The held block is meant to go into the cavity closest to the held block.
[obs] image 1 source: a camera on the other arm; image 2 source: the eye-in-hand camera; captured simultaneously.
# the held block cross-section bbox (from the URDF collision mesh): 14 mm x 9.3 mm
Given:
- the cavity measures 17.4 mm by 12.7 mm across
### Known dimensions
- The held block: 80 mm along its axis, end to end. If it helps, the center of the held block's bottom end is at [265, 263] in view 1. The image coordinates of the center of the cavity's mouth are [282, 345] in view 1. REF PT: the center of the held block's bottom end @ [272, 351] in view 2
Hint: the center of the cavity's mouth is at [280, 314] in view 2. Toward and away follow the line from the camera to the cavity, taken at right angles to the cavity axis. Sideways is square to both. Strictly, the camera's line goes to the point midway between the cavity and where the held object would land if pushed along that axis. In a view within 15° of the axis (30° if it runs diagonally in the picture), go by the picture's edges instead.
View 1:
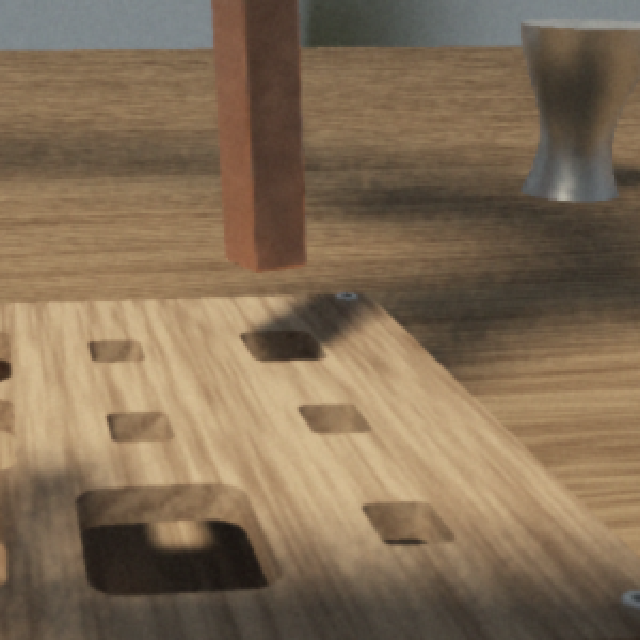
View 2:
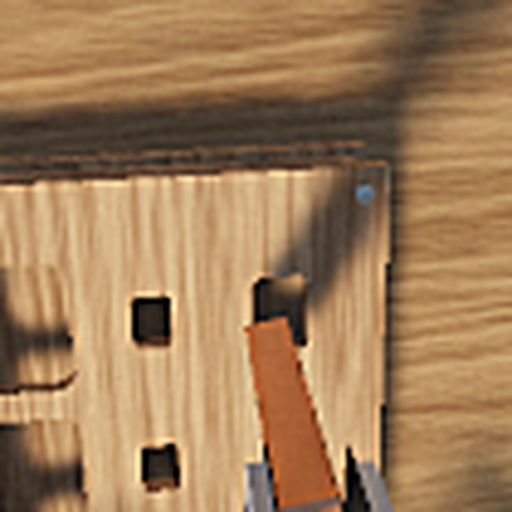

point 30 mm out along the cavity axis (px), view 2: [303, 369]
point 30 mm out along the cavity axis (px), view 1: [289, 165]
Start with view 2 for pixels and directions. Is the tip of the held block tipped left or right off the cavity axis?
right
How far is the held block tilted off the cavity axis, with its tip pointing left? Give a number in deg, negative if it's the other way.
-2
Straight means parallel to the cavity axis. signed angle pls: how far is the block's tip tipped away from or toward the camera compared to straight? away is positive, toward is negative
+5°
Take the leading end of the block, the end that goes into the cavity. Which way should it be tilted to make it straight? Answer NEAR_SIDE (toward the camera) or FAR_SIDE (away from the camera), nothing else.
NEAR_SIDE
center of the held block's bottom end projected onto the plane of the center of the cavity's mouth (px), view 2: [262, 325]
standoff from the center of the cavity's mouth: 14.7 mm
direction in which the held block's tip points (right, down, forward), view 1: [0.07, 0.93, 0.36]
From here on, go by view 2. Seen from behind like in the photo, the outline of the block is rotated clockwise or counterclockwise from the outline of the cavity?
counterclockwise
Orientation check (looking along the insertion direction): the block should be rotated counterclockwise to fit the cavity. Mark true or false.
False
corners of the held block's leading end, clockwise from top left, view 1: [228, 261], [273, 255], [303, 266], [257, 273]
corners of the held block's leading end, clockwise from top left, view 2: [247, 327], [285, 319], [297, 375], [260, 383]
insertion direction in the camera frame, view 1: [-0.01, 0.91, 0.41]
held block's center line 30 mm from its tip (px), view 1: [257, 71]
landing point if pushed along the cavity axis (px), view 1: [262, 350]
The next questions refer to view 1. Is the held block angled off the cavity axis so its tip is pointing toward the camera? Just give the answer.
yes
